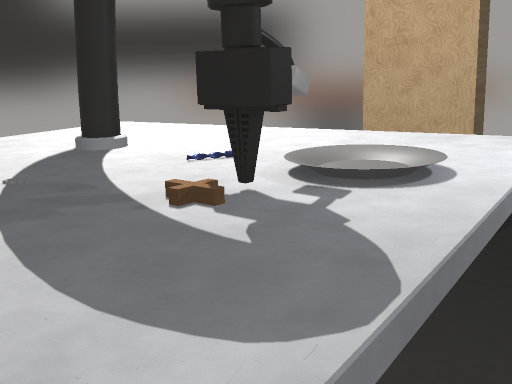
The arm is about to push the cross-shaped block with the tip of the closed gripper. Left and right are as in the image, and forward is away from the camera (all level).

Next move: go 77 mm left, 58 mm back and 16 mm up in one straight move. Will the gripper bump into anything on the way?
Yes
